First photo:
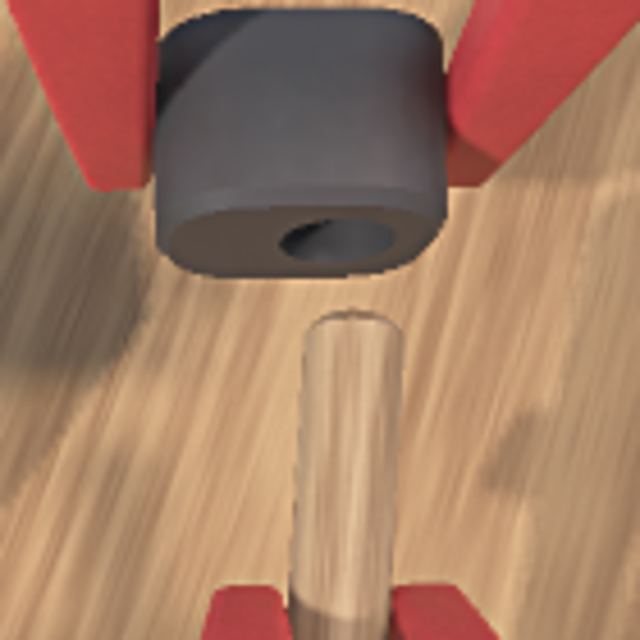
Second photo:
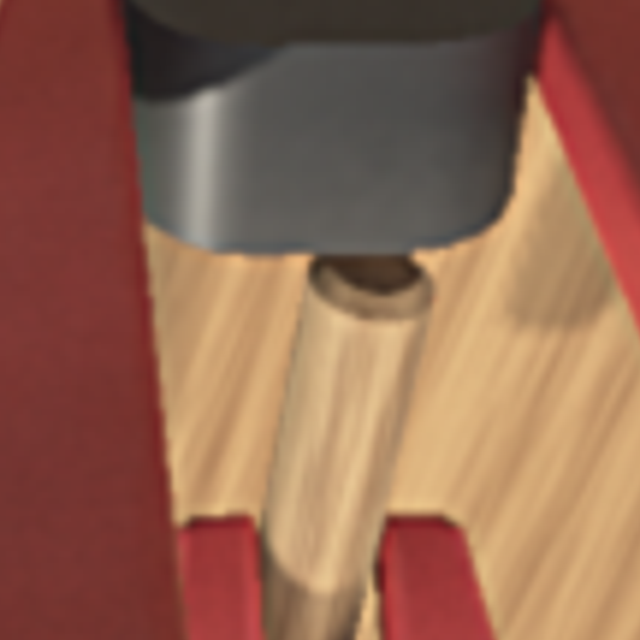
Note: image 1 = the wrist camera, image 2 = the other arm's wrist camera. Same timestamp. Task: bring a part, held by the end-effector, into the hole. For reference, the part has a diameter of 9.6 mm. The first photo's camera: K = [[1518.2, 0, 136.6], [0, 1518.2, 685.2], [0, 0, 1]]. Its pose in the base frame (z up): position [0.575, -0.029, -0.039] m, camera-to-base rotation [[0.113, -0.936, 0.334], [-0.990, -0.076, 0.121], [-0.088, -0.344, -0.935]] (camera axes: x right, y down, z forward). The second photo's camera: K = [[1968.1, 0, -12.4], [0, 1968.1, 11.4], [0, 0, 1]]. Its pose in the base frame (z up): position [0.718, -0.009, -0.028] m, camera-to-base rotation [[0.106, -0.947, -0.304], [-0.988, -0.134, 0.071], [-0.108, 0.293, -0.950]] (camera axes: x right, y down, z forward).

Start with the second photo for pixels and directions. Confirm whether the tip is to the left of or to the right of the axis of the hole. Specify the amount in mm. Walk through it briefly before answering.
Tip at (374, 265), hole at (362, 179)
Gap along the axis ≈ 8.0 mm
Pushed straight in, it lands at (383, 180)
Its miss has a component of 20.7 px right
Scale that way ≈ 14.19 px/mm
Offset = 20.7 / 14.19 = 1.5 mm
Final answer: Right, 1.5 mm
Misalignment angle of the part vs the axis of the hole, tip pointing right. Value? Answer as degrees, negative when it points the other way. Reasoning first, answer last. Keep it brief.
Tip at (374, 265)
30 mm back along its center line: (314, 553)
If it were straight, that would be at (345, 549)
The difference has a component of 30.2 px left
At about 12.44 px/mm, that's 30.2 / 12.44 = 2.4 mm
Its back end leans asin(2.4 / 30) = 5° that way, so its tip points right
Final answer: 5
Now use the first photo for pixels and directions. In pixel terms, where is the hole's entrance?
(337, 241)
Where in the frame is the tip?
(355, 322)
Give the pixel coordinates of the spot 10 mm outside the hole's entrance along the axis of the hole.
(340, 343)
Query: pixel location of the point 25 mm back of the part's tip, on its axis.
(339, 580)
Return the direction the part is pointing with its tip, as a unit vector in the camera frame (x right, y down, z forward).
[0.07, -0.99, 0.10]
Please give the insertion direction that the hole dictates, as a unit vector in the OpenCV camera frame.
[-0.01, -1.00, 0.09]
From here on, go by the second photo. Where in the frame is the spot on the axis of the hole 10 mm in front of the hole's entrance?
(352, 286)
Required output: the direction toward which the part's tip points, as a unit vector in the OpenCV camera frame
[0.06, -0.85, -0.52]
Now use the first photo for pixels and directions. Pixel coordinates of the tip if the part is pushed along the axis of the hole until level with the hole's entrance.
(353, 241)
